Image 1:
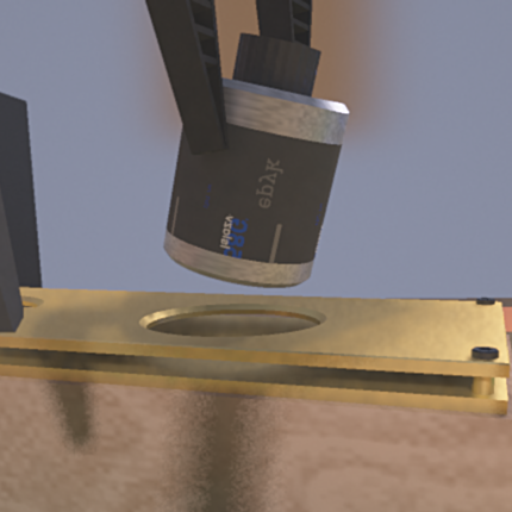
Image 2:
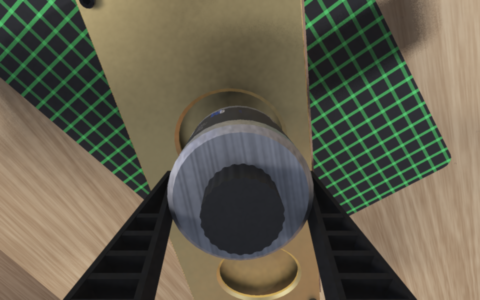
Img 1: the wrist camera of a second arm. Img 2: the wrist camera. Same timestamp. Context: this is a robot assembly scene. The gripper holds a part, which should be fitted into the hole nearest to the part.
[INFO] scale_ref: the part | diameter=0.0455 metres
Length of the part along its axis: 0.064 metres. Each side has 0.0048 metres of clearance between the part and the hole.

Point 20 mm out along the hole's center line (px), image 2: [229, 163]
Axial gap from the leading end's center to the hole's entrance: 17.3 mm
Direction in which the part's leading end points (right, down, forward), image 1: [-0.20, 0.92, 0.34]
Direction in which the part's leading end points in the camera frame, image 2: [-0.03, -0.25, 0.97]

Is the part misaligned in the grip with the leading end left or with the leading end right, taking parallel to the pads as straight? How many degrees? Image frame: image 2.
2° left
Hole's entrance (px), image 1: [233, 318]
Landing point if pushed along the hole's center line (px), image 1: [237, 320]
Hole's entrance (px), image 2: [231, 142]
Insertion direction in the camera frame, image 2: [0.00, -0.50, 0.87]
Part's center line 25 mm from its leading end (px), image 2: [239, 170]
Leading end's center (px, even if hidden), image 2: [237, 153]

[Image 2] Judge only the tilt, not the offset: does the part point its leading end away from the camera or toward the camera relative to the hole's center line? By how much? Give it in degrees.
15° away
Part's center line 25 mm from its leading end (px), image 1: [252, 183]

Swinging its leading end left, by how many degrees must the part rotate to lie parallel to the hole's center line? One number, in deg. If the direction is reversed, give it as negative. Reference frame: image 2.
-1

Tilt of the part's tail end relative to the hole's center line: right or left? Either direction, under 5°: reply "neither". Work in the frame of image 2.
neither

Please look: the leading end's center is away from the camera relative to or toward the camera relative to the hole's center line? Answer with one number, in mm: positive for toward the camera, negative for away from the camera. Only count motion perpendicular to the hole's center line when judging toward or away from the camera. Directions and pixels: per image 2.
3.7
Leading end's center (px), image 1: [236, 265]
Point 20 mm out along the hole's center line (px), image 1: [232, 255]
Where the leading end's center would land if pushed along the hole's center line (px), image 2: [238, 136]

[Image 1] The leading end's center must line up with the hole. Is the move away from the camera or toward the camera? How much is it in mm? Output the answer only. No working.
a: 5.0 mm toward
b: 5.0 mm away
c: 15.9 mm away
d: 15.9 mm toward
b

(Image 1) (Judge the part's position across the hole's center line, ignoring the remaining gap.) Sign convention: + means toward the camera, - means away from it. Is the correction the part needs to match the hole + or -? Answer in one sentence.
The correction is -.
